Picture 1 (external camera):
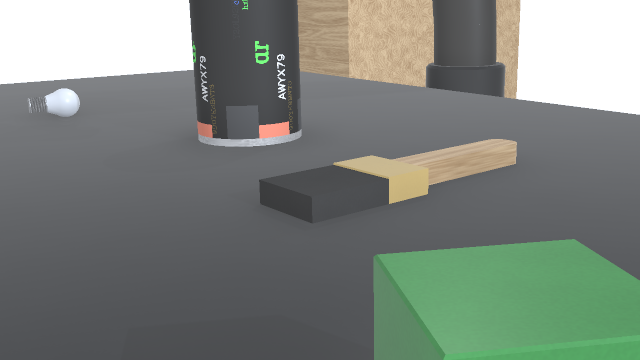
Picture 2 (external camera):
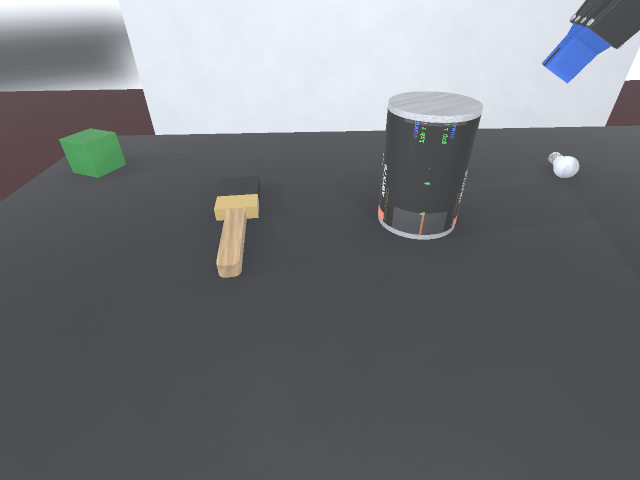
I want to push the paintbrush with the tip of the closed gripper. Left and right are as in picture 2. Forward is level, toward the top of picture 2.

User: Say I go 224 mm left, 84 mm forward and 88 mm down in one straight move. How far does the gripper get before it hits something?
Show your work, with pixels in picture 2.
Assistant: Path of the gripper's tip: (554, 73) to (292, 143)
Height above the table: 127 mm to 40 mm
After 98 mm, a finger hits the can at (450, 93).
Answer: About 98 mm
